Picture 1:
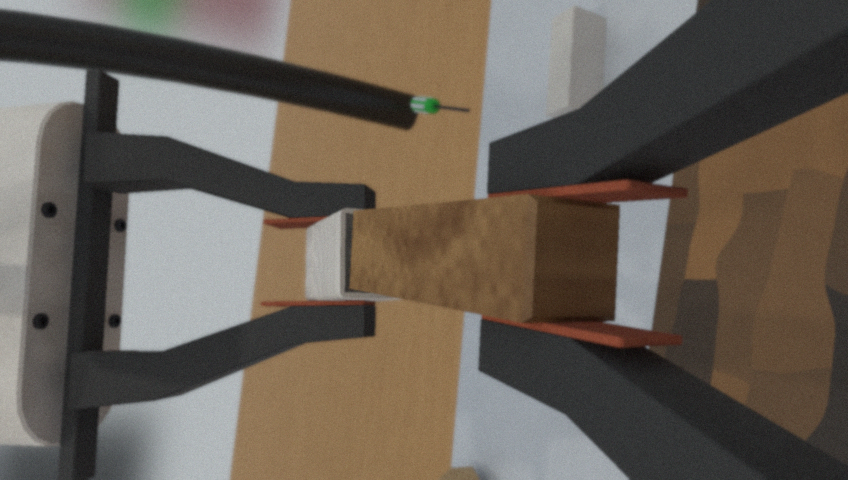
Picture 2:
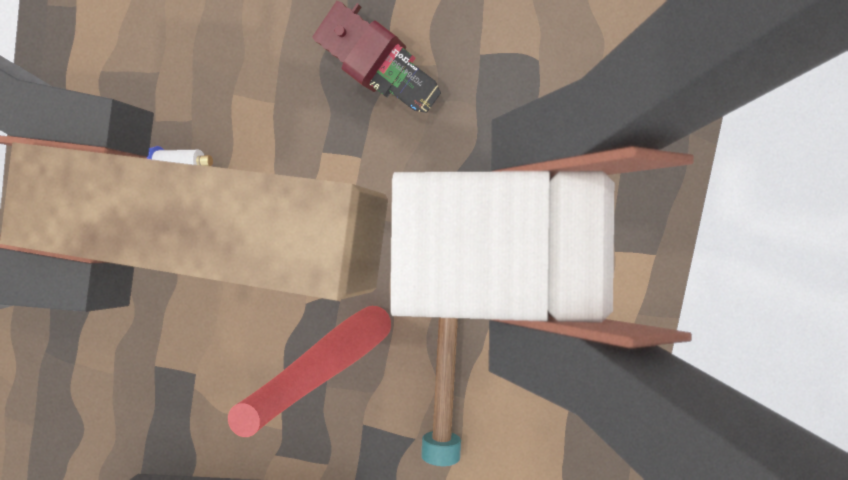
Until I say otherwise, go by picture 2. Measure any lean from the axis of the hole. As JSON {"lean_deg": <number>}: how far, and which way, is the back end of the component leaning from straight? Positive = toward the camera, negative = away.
{"lean_deg": -3}

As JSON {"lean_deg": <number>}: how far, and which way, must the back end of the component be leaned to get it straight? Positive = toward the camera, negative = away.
{"lean_deg": 3}

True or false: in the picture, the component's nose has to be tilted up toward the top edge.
True

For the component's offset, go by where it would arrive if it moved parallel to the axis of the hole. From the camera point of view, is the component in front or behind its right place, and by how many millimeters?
In front, 1.8 mm
